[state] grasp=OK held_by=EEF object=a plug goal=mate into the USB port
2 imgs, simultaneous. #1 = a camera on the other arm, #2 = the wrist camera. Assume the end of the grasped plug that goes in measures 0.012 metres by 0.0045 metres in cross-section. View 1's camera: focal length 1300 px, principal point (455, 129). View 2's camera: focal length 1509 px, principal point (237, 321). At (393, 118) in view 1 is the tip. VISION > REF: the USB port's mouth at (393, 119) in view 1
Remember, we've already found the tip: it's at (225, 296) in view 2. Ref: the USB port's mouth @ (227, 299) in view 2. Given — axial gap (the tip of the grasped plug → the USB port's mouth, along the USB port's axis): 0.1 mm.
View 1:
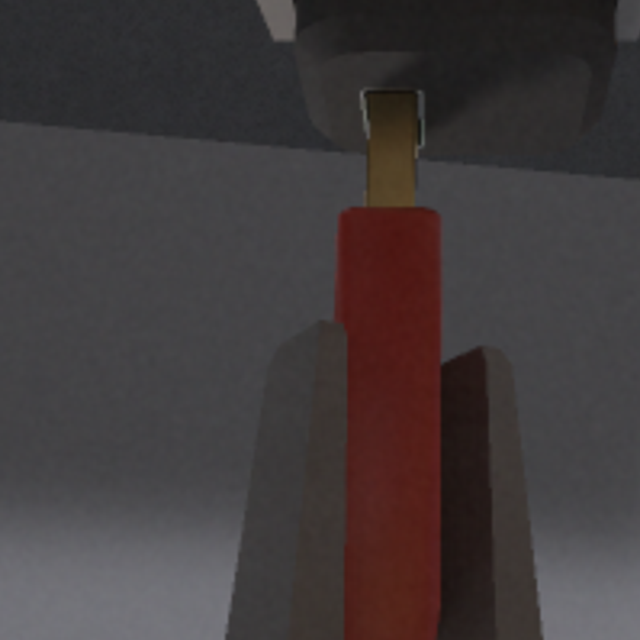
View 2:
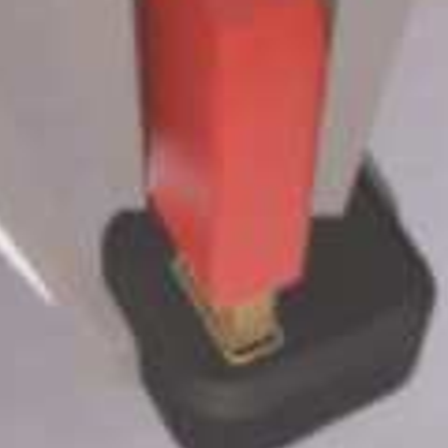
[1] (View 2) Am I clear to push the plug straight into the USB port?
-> Yes. It's lined up and straight, so guide it straight in.
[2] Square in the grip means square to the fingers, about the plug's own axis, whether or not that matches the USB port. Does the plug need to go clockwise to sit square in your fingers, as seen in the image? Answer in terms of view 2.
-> Yes
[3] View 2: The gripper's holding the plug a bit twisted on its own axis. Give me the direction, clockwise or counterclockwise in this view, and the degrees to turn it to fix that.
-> Clockwise, 28°
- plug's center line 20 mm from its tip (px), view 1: (389, 315)
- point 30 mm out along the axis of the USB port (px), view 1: (387, 424)
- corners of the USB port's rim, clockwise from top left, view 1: (363, 89), (418, 89), (422, 145), (371, 145)
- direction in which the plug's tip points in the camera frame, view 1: [0.00, -0.91, 0.42]
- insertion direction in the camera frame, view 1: [0.00, -0.91, 0.42]
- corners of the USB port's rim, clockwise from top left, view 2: (174, 261), (220, 240), (281, 339), (234, 361)
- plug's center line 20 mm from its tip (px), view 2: (228, 189)
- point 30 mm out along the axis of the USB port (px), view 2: (233, 129)
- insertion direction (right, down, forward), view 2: [-0.02, 0.46, 0.89]
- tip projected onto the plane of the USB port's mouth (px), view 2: (225, 296)
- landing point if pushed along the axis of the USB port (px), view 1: (393, 117)
